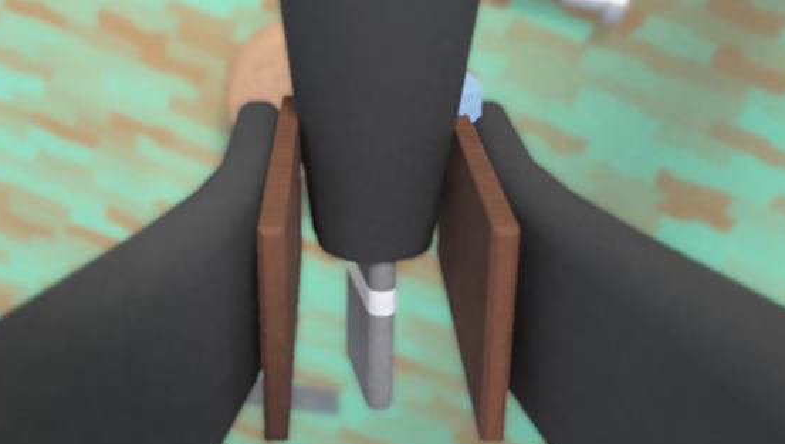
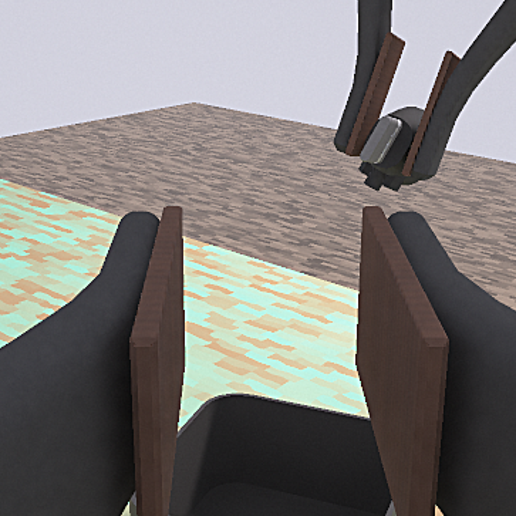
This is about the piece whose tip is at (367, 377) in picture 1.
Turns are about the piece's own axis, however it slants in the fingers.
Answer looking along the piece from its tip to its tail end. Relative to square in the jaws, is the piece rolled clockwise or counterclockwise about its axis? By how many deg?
11° clockwise
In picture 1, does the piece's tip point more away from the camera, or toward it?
away
